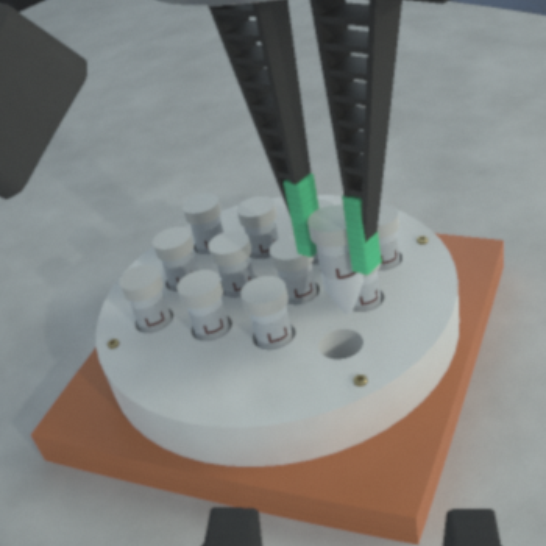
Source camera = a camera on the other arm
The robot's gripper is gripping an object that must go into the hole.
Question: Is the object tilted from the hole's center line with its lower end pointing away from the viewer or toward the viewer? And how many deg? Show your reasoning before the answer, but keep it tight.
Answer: Lower end at [347, 310]
30 mm back along its center line: [337, 244]
If it were straight, that would be at [337, 244]
The difference has a component of 0.0 px toward the viewer
At about 1.58 px/mm, that's 0.0 / 1.58 = 0.0 mm
Its top leans asin(0.0 / 30) = 0° that way
Answer: 0°
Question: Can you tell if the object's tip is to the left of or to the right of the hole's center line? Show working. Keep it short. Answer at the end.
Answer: Lower end at [347, 310], hole at [340, 343]
Gap along the axis ≈ 16.9 mm
Pushed straight in, it lands at [352, 344]
Its miss has a component of 11.7 px to the right
Scale that way ≈ 2.57 px/mm
Offset = 11.7 / 2.57 = 4.6 mm
Answer: Right
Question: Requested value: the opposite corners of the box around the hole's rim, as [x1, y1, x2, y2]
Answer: [318, 329, 363, 359]
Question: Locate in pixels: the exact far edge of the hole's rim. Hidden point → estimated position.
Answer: [338, 329]
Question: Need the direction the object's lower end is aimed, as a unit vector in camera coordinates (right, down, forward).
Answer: [0.11, 0.72, 0.68]
